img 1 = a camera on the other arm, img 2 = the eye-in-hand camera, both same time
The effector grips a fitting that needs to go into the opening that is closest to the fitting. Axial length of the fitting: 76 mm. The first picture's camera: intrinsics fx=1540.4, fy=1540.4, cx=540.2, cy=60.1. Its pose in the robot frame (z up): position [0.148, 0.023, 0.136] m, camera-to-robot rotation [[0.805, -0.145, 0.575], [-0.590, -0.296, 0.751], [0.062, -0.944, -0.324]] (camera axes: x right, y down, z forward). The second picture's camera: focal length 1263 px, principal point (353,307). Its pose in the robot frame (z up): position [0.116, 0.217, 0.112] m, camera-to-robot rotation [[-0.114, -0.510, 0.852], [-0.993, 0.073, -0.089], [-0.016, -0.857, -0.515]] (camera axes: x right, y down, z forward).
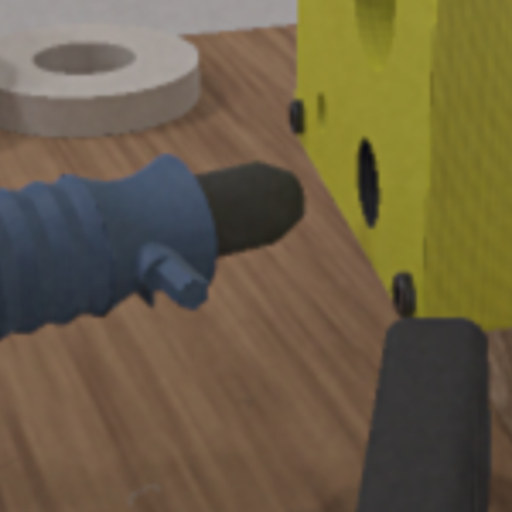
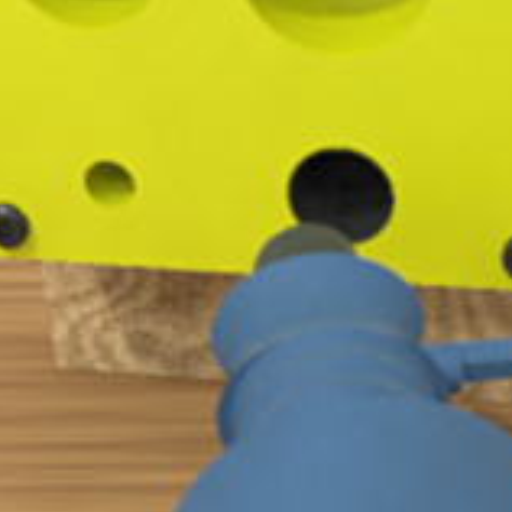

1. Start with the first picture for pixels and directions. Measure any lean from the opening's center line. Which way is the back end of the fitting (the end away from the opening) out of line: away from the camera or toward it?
Toward it
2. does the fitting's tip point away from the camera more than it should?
yes
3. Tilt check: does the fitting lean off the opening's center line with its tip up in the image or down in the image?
up
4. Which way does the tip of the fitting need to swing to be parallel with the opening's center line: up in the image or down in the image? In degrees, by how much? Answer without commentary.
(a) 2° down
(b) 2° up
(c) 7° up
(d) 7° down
d
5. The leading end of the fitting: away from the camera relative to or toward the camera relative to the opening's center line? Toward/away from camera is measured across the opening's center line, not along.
away
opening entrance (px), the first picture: (367,183)
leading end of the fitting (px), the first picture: (292,196)
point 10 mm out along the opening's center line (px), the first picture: (300,189)
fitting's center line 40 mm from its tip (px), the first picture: (22,259)
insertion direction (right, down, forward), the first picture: [0.93, -0.06, 0.35]
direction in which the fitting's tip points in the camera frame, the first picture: [0.80, -0.16, 0.58]
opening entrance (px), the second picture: (340,197)
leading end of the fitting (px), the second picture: (302,252)
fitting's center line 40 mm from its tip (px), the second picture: (344,464)
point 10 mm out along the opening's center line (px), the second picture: (326,234)
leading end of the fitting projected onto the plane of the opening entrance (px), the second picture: (319,212)
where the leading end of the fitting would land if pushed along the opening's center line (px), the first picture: (362,189)
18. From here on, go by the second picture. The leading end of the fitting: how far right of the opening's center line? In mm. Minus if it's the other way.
-2
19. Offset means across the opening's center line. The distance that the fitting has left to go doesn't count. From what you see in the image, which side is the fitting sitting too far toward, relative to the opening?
The left
